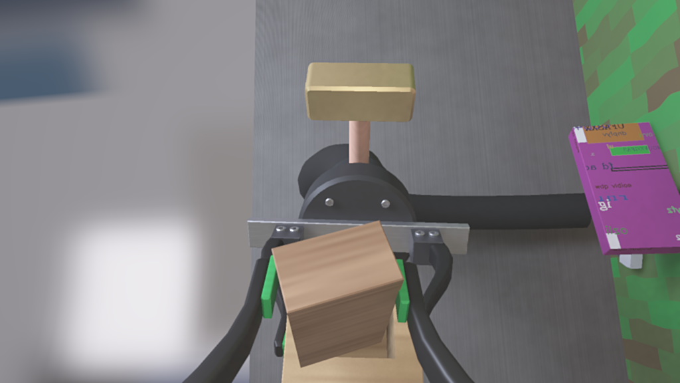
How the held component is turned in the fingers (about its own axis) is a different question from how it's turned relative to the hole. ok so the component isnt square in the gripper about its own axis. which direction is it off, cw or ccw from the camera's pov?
ccw
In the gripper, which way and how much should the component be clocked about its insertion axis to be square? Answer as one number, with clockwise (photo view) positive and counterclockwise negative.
19°
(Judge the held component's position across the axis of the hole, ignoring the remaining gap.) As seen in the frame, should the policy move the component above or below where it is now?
Above
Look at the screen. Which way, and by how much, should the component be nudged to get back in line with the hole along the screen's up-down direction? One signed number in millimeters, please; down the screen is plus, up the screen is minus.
-3 mm
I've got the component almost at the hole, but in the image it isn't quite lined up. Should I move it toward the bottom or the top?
top
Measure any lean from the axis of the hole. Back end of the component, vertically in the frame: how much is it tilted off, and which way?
5°, up
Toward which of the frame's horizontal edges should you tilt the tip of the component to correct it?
Toward the top edge
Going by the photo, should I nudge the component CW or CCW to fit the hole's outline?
Nudge it 19° CW.
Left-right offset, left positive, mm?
7 mm
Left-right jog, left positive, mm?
-7 mm
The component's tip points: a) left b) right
a
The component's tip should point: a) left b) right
b
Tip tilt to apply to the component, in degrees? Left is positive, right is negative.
-2°
